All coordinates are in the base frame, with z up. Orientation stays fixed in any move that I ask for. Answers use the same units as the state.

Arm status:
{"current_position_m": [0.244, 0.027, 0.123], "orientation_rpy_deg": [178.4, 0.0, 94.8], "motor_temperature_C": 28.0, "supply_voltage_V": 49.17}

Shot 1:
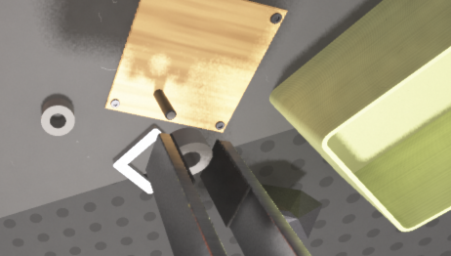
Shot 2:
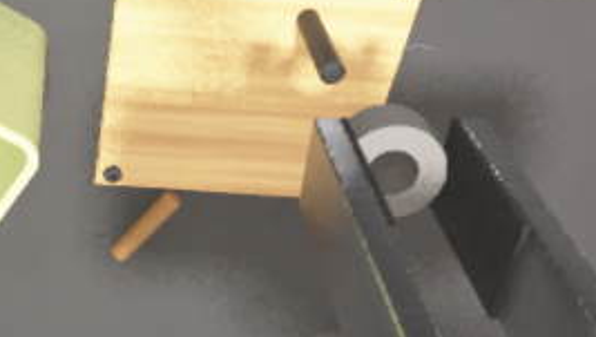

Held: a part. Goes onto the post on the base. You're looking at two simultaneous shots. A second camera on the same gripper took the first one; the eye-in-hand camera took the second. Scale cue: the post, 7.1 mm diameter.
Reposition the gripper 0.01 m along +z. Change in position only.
[0.000, 0.000, 0.010]
